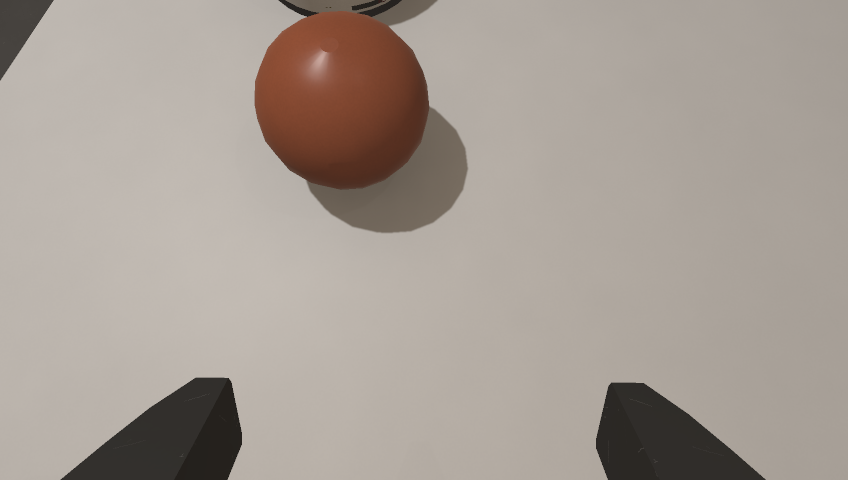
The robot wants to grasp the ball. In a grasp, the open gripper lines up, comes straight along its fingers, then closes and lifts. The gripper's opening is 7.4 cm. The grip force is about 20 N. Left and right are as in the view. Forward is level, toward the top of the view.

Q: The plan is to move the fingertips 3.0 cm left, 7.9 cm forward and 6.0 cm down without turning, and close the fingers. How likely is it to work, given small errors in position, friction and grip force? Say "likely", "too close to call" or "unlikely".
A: unlikely

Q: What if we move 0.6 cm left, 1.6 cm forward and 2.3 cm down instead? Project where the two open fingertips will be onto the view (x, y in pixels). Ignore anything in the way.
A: (253, 342) and (540, 345)

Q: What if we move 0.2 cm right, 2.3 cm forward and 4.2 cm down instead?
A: (303, 327) and (551, 330)

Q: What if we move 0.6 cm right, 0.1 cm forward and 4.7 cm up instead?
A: (149, 398) and (801, 406)

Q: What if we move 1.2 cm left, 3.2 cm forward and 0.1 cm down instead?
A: (200, 259) and (529, 263)

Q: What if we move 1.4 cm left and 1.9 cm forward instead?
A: (184, 316) and (529, 320)

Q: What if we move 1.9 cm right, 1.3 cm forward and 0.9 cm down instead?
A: (342, 348) and (665, 352)
